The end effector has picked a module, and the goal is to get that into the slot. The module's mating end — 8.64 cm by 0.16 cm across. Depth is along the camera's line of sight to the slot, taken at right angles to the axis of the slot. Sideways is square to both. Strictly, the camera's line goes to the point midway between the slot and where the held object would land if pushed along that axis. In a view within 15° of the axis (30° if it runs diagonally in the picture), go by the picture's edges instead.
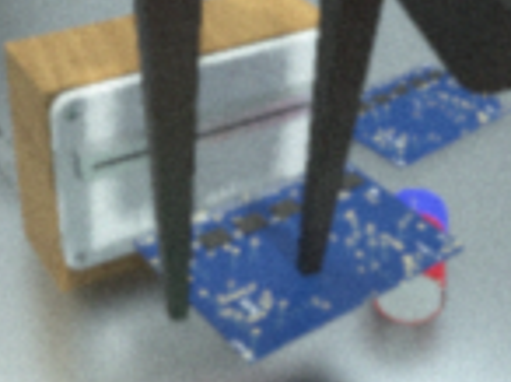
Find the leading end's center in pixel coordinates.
x=243, y=197
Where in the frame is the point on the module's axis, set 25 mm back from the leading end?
x=291, y=238
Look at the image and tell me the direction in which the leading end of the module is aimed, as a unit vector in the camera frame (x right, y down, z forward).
[-0.60, -0.43, 0.67]
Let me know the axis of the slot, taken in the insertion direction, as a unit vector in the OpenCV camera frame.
[-0.53, -0.44, 0.73]
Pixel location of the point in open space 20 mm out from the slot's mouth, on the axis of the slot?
x=237, y=162
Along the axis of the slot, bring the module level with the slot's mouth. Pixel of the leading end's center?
x=200, y=155
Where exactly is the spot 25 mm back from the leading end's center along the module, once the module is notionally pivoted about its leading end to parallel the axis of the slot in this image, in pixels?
x=285, y=239
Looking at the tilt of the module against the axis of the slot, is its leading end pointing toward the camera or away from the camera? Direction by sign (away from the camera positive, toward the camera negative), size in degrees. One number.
-4
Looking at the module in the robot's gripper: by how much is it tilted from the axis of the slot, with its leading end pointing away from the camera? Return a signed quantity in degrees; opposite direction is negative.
-4
